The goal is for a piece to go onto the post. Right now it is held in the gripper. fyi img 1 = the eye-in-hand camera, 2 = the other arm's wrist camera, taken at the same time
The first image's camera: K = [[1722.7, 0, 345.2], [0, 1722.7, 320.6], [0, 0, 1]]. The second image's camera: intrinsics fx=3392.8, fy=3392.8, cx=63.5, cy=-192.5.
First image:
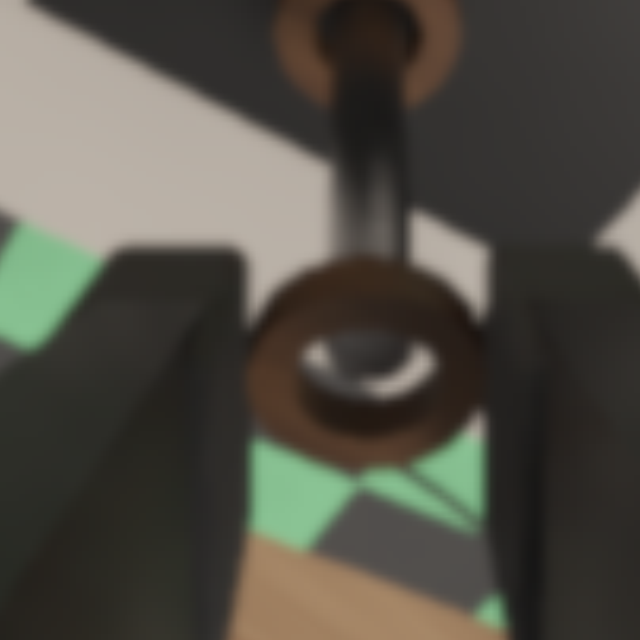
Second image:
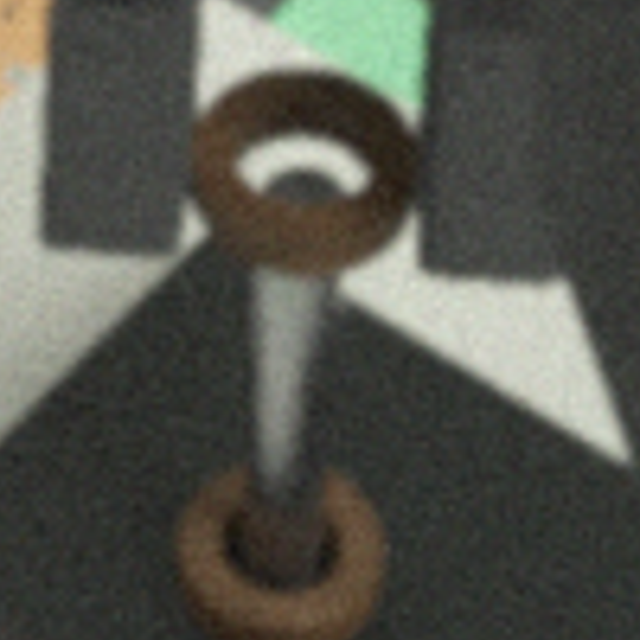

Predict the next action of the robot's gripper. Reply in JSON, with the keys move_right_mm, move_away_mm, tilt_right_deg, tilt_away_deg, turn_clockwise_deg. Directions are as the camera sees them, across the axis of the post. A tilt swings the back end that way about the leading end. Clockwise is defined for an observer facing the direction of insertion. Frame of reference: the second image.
{"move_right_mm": 0.2, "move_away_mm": -0.7, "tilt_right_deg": 0, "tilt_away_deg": 0, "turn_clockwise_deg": 0}
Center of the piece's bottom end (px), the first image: (366, 344)
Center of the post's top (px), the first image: (369, 349)
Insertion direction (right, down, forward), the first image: [0.01, -0.64, 0.77]
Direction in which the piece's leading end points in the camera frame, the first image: [0.01, -0.65, 0.76]
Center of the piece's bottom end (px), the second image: (302, 191)
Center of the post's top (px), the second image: (304, 199)
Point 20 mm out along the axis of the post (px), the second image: (317, 12)
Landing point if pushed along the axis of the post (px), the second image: (302, 192)
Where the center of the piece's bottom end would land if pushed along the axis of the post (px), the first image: (366, 342)
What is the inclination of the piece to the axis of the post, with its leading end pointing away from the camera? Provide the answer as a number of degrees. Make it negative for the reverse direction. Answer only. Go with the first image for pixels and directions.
0
